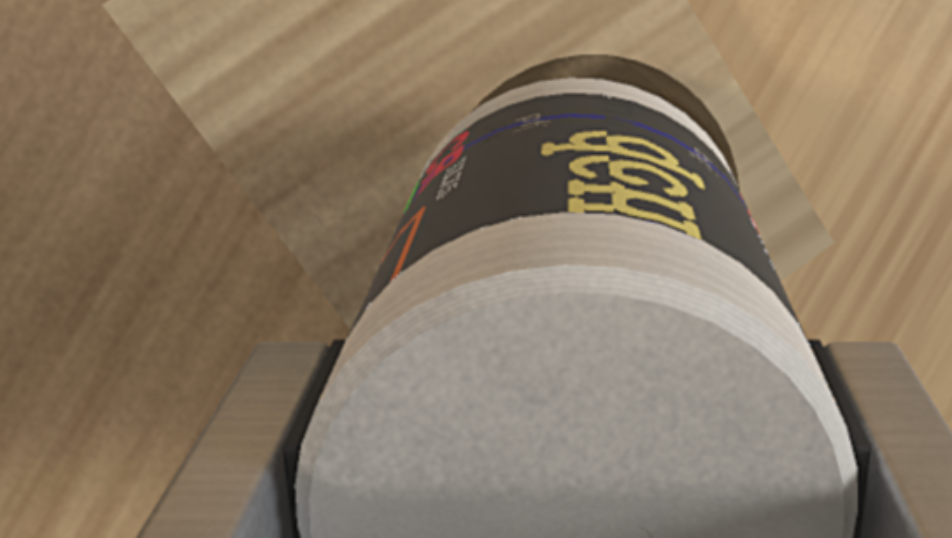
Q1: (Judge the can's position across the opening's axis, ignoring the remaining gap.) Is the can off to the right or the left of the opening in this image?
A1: The left

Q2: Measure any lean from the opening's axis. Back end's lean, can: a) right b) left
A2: b

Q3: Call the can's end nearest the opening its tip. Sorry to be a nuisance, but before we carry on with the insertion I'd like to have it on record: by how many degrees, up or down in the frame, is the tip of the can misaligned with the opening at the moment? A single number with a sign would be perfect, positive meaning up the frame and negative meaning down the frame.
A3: +11°

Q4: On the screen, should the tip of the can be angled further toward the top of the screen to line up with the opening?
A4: No

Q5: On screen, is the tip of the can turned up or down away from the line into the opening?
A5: up

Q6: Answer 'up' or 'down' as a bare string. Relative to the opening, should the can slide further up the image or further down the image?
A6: up

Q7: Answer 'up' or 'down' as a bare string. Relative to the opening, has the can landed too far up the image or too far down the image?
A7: down

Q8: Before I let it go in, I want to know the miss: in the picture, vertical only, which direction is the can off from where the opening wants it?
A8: Down
